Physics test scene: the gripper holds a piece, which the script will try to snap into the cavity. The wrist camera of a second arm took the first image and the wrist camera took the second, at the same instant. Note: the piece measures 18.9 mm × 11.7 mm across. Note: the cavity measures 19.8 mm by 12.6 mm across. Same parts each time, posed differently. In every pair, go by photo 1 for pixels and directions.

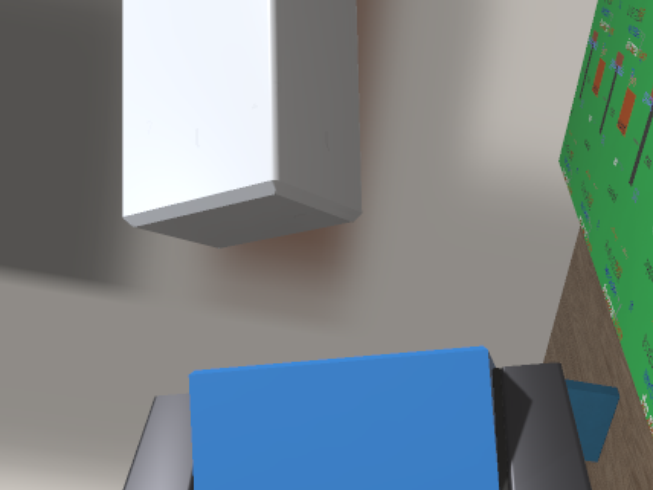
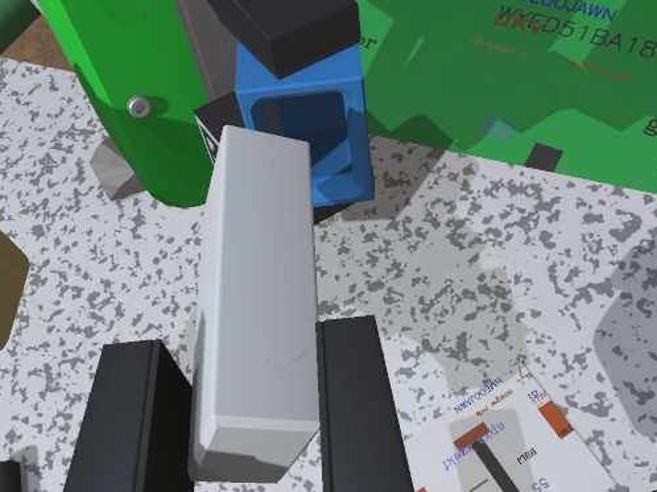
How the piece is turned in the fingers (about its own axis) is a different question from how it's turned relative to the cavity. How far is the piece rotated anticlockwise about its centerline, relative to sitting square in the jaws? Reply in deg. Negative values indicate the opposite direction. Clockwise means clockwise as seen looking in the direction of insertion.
-25

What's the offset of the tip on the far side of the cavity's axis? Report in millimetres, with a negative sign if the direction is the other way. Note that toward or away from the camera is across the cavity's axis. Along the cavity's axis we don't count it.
-5

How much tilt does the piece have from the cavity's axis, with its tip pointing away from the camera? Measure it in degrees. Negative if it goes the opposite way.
+1

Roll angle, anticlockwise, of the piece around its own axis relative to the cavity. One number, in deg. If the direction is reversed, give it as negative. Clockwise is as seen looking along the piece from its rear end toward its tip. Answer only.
-25

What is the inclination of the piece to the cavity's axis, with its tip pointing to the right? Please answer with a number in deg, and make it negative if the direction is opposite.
-2

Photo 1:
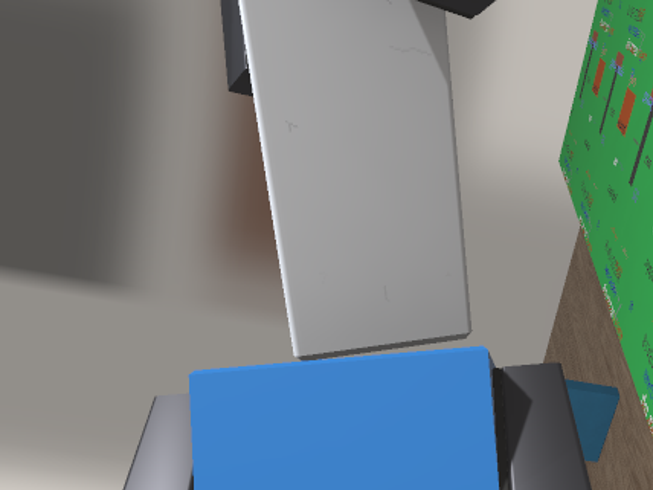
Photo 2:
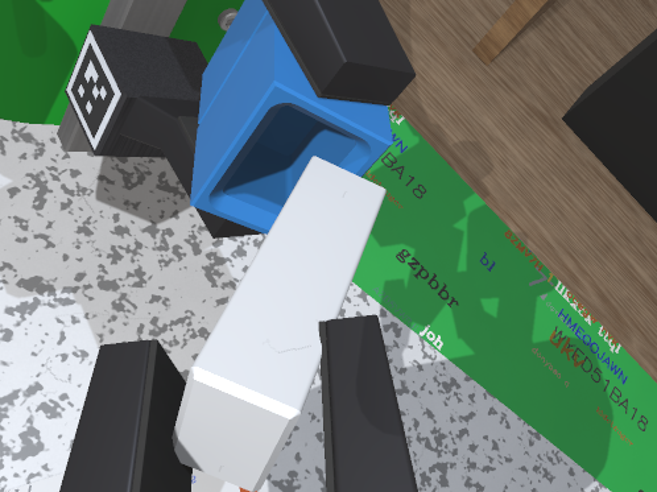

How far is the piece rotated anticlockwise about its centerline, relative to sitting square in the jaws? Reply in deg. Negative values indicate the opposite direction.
-26

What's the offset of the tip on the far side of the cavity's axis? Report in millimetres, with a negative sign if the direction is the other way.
+8

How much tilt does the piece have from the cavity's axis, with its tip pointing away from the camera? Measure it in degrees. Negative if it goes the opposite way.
+21

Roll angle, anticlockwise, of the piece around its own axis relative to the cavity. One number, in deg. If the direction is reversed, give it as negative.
+16

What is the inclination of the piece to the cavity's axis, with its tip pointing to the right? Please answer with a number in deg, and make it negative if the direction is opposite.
+3

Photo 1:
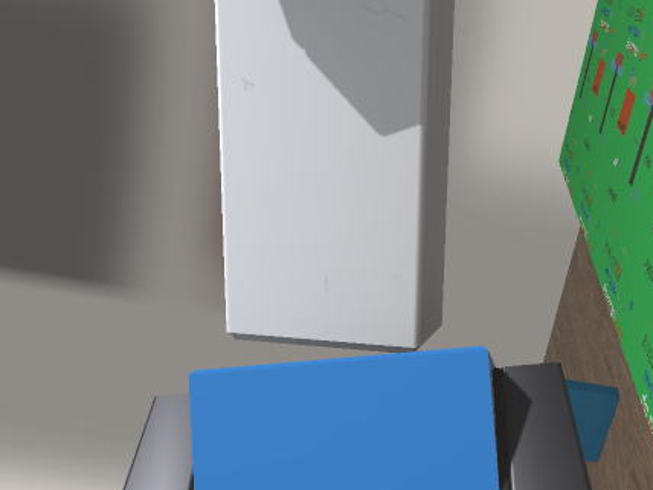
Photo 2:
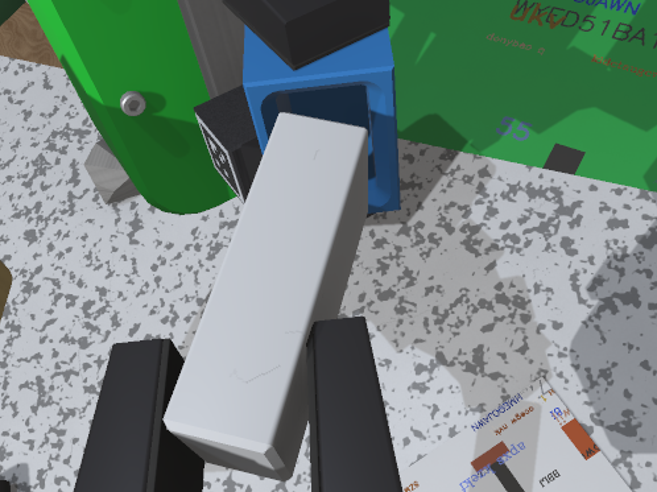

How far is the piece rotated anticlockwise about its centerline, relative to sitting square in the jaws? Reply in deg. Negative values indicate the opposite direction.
-4

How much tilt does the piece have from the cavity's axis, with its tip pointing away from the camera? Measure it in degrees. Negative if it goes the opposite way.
+20

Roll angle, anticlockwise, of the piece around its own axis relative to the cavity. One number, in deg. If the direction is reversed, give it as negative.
-5

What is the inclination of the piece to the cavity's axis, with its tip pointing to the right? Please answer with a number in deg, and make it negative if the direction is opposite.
-4
